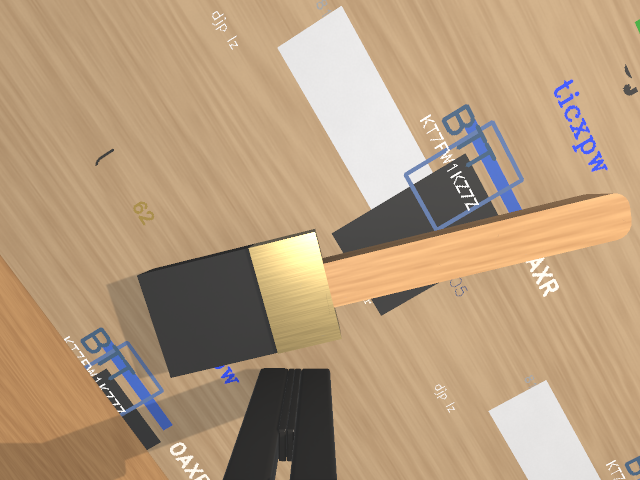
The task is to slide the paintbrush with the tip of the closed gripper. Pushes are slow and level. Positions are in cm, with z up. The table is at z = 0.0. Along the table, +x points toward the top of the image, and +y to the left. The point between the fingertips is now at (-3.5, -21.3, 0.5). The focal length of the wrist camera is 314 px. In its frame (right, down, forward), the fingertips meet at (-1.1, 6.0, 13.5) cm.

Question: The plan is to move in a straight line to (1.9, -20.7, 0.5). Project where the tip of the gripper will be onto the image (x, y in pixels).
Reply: (279, 256)

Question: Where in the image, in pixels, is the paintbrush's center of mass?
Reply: (338, 279)

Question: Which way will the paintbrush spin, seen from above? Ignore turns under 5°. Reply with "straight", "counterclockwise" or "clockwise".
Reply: clockwise

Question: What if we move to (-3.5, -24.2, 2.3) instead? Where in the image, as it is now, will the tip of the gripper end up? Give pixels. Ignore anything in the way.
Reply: (369, 408)
